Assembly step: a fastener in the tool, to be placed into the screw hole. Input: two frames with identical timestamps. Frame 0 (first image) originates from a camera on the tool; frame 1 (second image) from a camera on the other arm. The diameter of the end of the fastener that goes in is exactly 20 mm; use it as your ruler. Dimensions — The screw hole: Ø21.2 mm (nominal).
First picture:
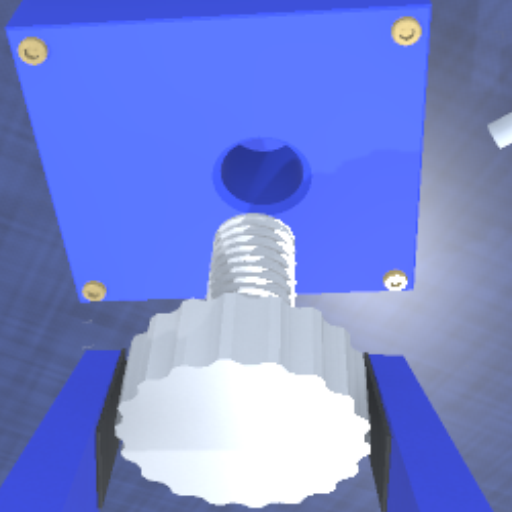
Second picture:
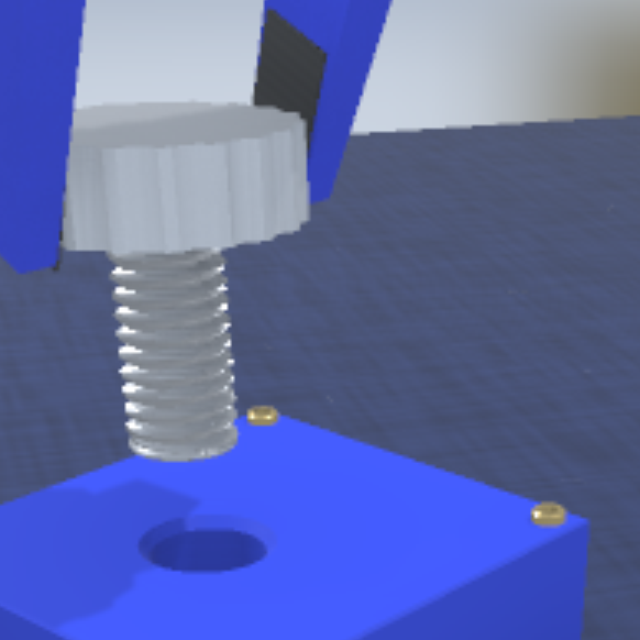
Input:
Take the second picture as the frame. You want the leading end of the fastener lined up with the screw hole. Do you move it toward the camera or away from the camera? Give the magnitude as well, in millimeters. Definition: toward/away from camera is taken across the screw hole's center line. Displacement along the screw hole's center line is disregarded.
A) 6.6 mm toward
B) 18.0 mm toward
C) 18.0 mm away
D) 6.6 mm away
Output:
A

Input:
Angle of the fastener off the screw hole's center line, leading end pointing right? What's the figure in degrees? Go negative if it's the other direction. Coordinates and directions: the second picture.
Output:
0

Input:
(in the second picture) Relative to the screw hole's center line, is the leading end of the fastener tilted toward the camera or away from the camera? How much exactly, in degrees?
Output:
3 degrees toward

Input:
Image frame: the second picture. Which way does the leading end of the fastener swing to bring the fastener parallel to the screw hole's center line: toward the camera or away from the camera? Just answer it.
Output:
away

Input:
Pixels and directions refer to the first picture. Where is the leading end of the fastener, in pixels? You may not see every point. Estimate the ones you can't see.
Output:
[254, 241]

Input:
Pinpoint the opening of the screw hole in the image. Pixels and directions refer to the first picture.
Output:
[262, 177]

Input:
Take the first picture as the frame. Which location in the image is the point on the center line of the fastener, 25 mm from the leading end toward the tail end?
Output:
[249, 324]

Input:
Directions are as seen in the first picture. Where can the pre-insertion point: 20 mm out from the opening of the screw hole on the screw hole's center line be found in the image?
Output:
[261, 230]

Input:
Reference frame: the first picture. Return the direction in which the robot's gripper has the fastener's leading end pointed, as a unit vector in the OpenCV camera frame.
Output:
[0.05, -0.59, 0.81]

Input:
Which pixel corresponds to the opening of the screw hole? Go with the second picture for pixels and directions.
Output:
[207, 542]

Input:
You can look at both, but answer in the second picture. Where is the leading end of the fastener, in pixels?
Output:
[183, 445]

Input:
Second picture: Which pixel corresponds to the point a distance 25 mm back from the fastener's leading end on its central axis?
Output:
[170, 299]

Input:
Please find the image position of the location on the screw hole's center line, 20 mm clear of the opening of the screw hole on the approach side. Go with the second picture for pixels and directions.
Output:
[199, 435]

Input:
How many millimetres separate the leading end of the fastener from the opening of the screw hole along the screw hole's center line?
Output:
15.9 mm

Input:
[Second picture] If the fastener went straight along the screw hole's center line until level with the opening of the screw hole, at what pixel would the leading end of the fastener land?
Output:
[190, 528]

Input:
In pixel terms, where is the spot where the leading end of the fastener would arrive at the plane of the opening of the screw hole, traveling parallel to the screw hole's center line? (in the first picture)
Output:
[255, 199]
